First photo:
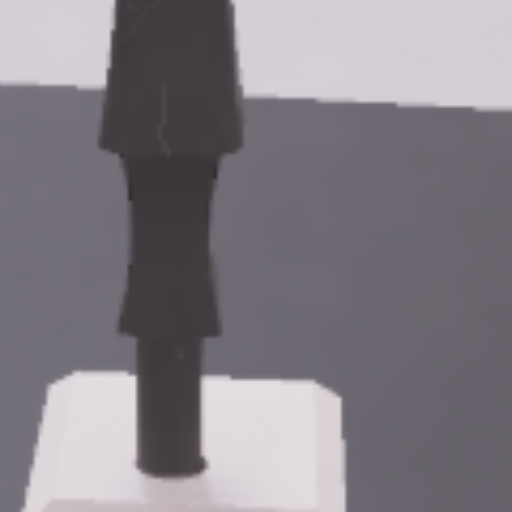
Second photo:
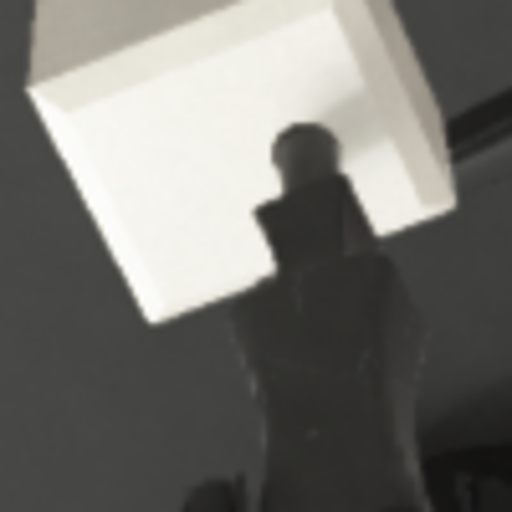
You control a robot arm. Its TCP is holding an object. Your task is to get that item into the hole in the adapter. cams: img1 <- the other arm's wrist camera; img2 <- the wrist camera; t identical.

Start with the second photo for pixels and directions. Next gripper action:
It's lined up and straight, so push it straight in.
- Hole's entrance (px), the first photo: (171, 463)
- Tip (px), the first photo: (169, 461)
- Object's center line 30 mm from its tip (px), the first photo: (173, 43)
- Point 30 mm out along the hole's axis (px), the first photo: (185, 45)
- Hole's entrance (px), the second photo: (305, 152)
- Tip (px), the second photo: (308, 154)
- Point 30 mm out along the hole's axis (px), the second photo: (323, 363)
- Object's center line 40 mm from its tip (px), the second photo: (340, 458)
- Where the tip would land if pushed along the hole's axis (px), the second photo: (308, 153)
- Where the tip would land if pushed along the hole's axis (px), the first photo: (169, 464)
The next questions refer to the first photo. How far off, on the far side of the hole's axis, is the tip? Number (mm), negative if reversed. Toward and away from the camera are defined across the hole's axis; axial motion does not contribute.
-0.2
